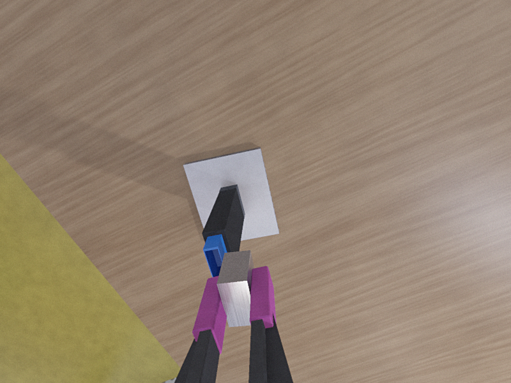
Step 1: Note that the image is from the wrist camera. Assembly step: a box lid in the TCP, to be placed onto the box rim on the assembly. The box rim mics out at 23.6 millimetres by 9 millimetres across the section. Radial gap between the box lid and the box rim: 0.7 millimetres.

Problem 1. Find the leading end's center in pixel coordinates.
[242, 271]
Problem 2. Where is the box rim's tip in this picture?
[215, 264]
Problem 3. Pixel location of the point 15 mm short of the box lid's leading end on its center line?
[239, 290]
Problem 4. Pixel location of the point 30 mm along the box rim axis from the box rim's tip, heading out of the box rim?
[206, 301]
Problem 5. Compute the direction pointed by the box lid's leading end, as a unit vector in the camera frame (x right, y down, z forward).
[0.04, -0.42, 0.91]
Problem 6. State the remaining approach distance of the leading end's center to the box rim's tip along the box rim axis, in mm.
2.5 mm
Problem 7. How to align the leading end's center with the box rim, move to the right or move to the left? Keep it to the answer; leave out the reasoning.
left
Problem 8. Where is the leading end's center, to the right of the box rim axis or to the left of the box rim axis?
right
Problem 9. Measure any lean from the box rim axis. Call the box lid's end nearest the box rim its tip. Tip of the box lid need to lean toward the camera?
No
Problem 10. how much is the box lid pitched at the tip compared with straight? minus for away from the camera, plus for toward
+4°
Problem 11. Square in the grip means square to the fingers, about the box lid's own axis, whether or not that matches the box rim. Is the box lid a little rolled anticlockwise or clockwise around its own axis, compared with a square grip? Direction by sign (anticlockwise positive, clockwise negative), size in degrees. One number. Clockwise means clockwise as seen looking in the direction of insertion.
-5
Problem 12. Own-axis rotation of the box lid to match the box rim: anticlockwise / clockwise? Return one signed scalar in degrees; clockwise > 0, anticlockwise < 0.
-3
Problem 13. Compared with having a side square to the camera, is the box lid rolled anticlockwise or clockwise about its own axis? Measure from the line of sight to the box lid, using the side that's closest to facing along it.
anticlockwise
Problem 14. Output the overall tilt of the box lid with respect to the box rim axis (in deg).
4 degrees
